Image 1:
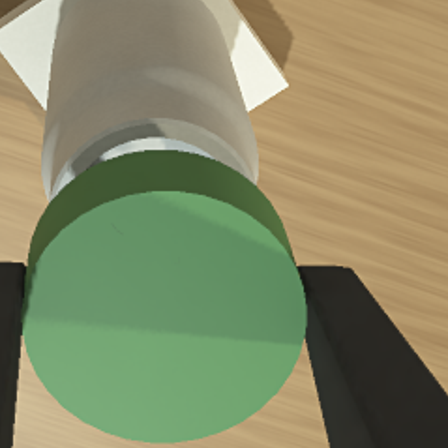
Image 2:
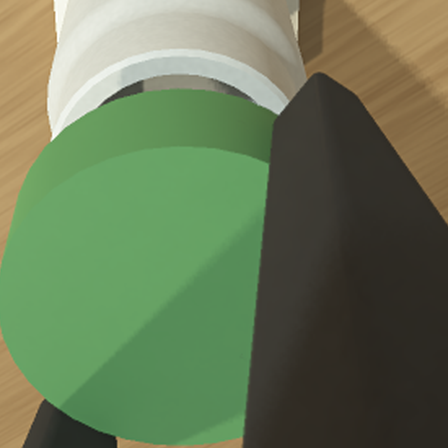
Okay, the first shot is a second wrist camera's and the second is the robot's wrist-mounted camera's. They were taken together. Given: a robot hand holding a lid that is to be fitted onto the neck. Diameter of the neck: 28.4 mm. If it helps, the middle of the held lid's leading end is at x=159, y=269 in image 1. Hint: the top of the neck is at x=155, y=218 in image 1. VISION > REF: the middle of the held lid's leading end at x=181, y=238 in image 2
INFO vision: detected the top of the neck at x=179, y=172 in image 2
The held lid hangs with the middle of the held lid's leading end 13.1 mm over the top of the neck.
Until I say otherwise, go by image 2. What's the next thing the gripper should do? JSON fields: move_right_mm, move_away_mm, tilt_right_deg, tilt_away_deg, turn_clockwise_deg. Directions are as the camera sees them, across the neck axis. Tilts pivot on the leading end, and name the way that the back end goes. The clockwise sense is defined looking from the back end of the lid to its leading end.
{"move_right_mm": 0.0, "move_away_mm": 0.1, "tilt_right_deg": 0, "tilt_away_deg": 0, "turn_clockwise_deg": 0}
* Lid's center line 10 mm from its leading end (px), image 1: x=163, y=315
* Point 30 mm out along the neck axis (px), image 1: x=167, y=349
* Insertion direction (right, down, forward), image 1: [0.01, -0.26, 0.96]
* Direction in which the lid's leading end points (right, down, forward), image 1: [0.01, -0.26, 0.96]
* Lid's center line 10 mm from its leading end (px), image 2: x=181, y=300
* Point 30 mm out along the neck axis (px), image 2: x=182, y=351
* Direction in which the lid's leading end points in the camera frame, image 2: [-0.02, -0.48, 0.87]
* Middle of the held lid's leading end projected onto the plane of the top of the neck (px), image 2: x=179, y=171
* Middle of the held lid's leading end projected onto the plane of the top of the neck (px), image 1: x=154, y=219
